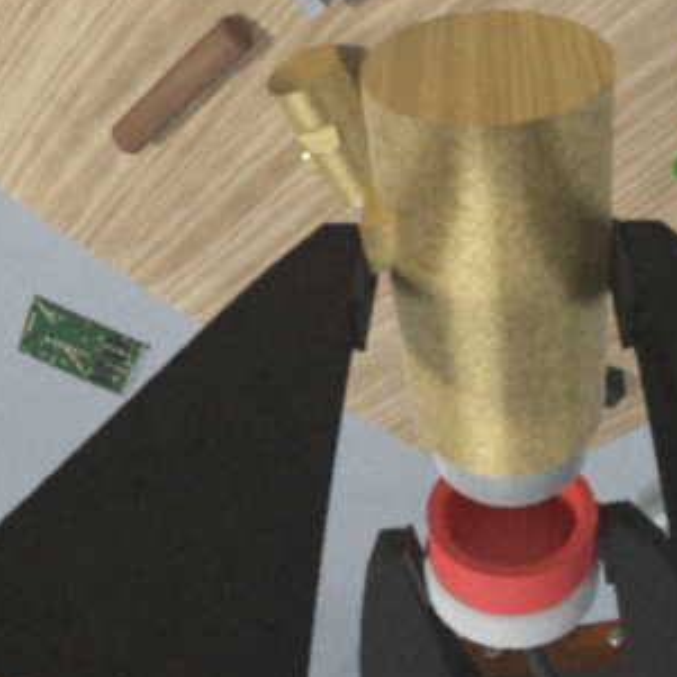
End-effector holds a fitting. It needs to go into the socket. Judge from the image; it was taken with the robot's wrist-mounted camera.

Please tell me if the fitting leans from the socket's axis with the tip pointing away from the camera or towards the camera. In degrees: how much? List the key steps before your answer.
Tip at (511, 447)
50 mm back along its center line: (495, 197)
If it were straight, that would be at (506, 181)
The difference has a component of 14.6 px towards the camera
At about 4.0 px/mm, that's 14.6 / 4.0 = 3.6 mm
Its back end leans asin(3.6 / 50) = 4° that way, so its tip points away from the camera
Final answer: Away, 4°

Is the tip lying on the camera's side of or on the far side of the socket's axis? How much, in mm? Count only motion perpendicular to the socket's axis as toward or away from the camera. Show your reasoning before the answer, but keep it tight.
Tip at (511, 447), socket at (511, 509)
Gap along the axis ≈ 26.2 mm
Pushed straight in, it lands at (512, 542)
Its miss has a component of 33.1 px towards the camera
Scale that way ≈ 4.16 px/mm
Offset = 33.1 / 4.16 = 8.0 mm
Final answer: Camera's side, 8.0 mm

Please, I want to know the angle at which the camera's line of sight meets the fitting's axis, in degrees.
39°

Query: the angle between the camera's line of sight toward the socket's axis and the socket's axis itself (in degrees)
39°
